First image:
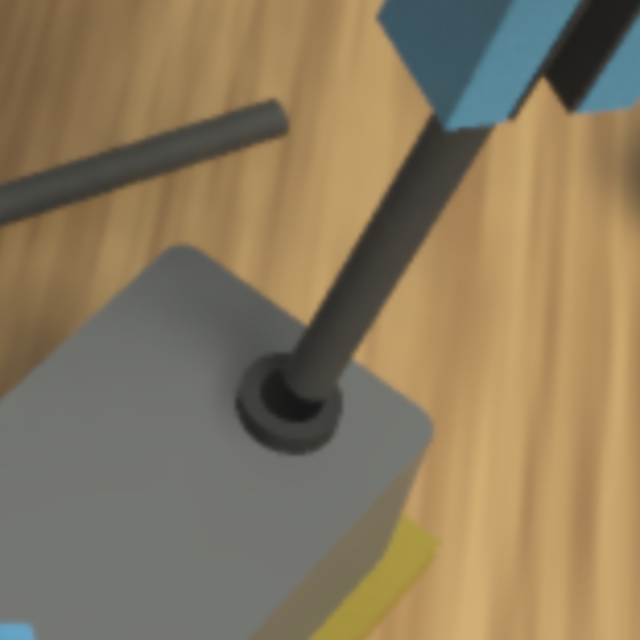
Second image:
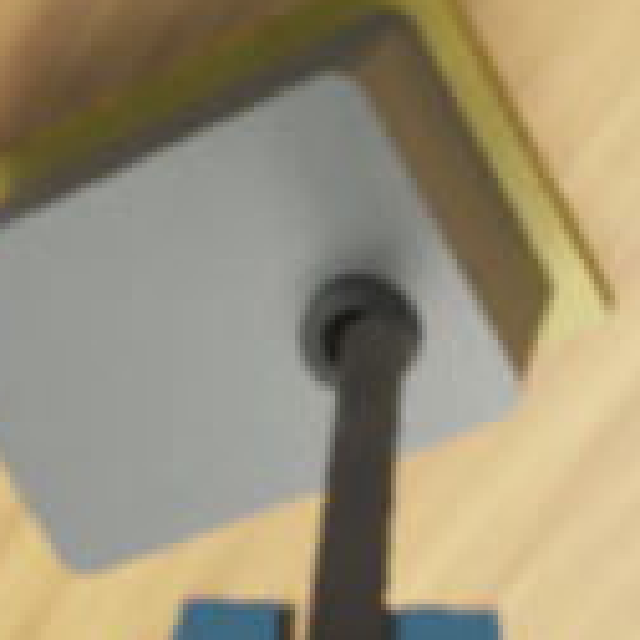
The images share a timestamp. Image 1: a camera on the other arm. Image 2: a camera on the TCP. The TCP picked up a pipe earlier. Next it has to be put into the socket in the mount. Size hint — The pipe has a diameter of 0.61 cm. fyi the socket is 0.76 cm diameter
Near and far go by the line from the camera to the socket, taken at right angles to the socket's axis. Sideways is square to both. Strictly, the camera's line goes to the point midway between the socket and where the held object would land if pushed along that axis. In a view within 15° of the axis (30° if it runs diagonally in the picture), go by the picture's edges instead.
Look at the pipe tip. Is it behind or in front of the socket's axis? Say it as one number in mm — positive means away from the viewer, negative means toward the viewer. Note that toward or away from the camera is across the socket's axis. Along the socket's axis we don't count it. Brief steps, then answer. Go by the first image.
The first image: tip at x=307, y=378, socket at x=291, y=395
The second image: tip at x=374, y=344, socket at x=356, y=343
Let g be the gap along the axis, d the offset away from the first image's camera, and s the offset to the right in the first image
s ≈ 1.2 mm
In the first image it looks 2.6 mm out along the axis: 0.57 g + 0.82 d = 2.6
In the second image it looks -0.7 mm out along the axis: 0.44 g - 0.87 d + 0.2 s = -0.7
Solving: g = 1.7 mm, d = 2.0 mm
So: 2.0
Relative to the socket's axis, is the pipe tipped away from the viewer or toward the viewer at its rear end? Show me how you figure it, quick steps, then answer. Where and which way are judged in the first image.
If it were straight, the pipe would be seen about 35° from end-on
It's seen about 41° from end-on
Its rear end leans 41 - 35 = 6° away from the viewer, so its tip points toward the viewer
So: away
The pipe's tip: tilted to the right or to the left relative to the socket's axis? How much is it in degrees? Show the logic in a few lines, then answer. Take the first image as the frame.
Tip at x=307, y=378
30 mm back along its center line: x=399, y=224
If it were straight, that would be at x=355, y=226
The difference has a component of 42.3 px to the right
At about 9.59 px/mm, that's 42.3 / 9.59 = 4.4 mm
Its rear end leans asin(4.4 / 30) = 8° that way, so its tip points to the left
So: left, 8°
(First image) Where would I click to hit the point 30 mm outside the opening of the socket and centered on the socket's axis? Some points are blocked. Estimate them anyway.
x=337, y=245
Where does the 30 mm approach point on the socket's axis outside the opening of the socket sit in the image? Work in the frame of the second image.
x=279, y=478
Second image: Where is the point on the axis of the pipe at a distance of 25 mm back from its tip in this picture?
x=362, y=466
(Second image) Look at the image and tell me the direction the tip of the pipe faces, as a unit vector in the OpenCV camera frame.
[0.06, -0.25, 0.97]
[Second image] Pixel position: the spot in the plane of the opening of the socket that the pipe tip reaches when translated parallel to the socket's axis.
x=377, y=337
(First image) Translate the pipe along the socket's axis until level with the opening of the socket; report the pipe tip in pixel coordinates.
x=305, y=385
